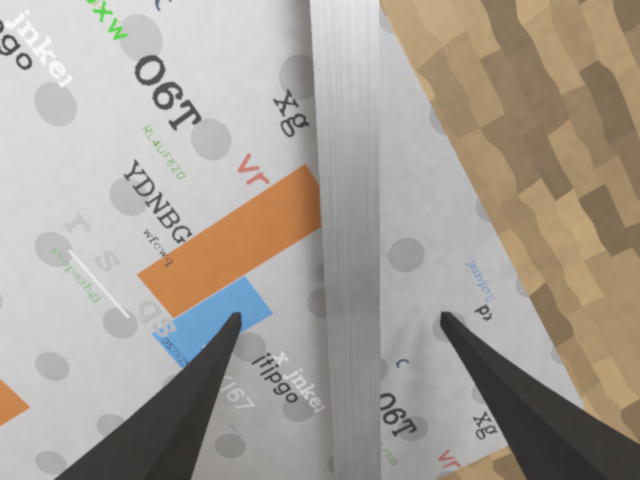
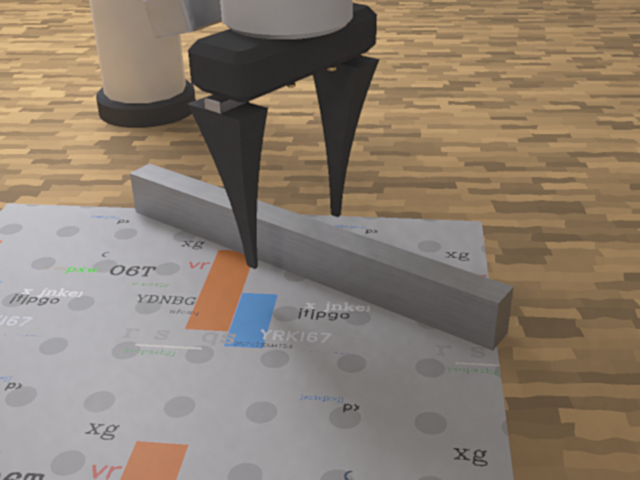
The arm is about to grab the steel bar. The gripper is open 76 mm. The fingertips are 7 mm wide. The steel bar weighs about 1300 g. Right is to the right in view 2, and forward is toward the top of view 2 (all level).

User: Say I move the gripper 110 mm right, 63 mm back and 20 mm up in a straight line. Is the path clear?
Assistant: Yes
